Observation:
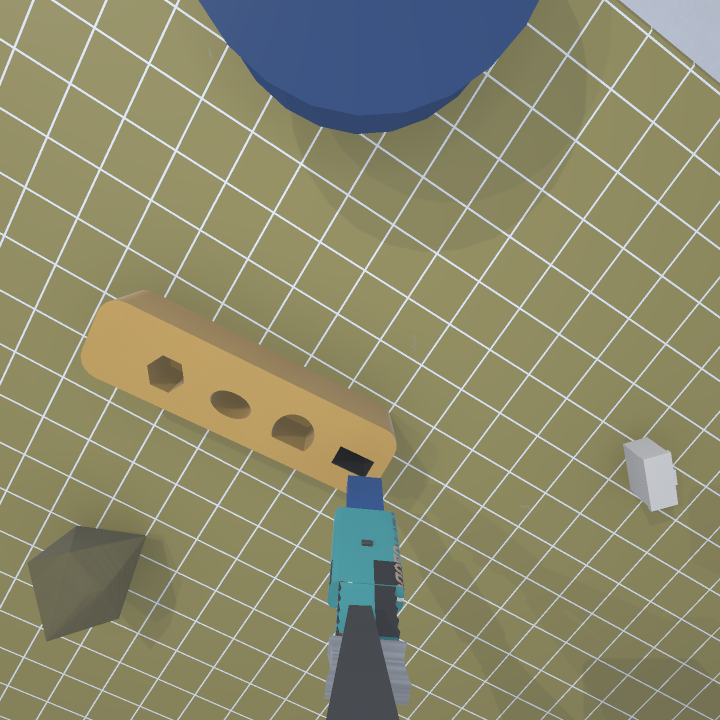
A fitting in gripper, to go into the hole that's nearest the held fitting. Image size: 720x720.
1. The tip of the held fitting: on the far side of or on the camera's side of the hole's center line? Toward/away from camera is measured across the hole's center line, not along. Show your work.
Leading end at (363, 482), hole at (352, 462)
Gap along the axis ≈ 8.1 mm
Pushed straight in, it lands at (363, 471)
Its miss has a component of 10.1 px away from the camera
Scale that way ≈ 2.35 px/mm
Offset = 10.1 / 2.35 = 4.3 mm
Answer: far side

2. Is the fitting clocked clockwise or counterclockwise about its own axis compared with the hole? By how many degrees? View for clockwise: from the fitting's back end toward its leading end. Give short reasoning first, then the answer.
Across its leading end, its midline runs from (348, 481) to (379, 484)
Matched to the hole, that would run from (349, 476) to (377, 489)
So it's rolled about 22° counterclockwise
Answer: counterclockwise, 22°

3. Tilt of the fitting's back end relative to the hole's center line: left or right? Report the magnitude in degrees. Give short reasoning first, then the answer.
Leading end at (363, 482)
50 mm back along its center line: (365, 587)
If it were straight, that would be at (370, 580)
The difference has a component of 5.4 px left
At about 3.7 px/mm, that's 5.4 / 3.7 = 1.5 mm
Its back end leans asin(1.5 / 50) = 2° that way, so its leading end points right
Answer: left, 2°

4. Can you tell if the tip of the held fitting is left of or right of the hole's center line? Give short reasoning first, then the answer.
Leading end at (363, 482), hole at (352, 462)
Gap along the axis ≈ 8.1 mm
Pushed straight in, it lands at (363, 471)
Its miss has a component of 9.9 px right
Scale that way ≈ 2.61 px/mm
Offset = 9.9 / 2.61 = 3.8 mm
Answer: right

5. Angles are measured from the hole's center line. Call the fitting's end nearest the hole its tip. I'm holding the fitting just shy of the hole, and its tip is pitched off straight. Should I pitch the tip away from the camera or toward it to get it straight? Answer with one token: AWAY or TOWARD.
AWAY

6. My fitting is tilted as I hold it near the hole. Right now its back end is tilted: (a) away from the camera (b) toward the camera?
a
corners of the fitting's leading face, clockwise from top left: (348, 475), (380, 478), (378, 490), (347, 487)
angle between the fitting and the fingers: 0°
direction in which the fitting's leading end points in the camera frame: [0.00, -0.31, 0.95]
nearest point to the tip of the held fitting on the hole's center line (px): (353, 473)
